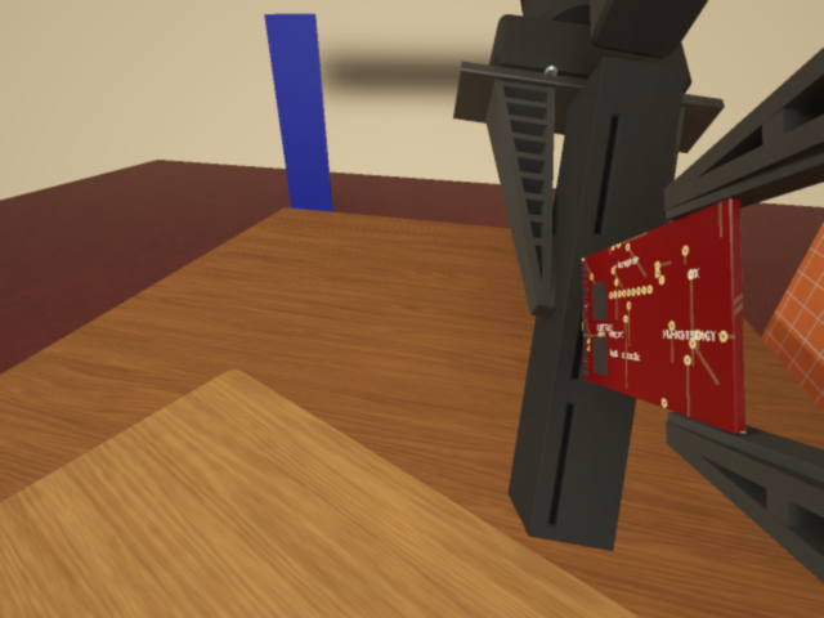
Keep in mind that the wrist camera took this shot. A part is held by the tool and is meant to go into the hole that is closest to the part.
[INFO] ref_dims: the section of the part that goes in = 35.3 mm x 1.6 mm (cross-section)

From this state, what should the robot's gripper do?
Turn the part 9° clockwise, as seen from its rear end. Then push it straight in.
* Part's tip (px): (585, 318)
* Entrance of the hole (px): (585, 318)
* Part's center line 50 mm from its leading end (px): (696, 315)
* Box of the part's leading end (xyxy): [581, 258, 588, 379]
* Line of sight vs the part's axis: 21°
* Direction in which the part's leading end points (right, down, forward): [0.04, 0.03, 1.00]
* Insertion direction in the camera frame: [0.03, 0.02, 1.00]

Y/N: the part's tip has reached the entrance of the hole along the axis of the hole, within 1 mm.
Yes
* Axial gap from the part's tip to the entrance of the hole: 0 mm
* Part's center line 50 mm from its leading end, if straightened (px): (699, 318)
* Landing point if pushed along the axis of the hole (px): (584, 318)
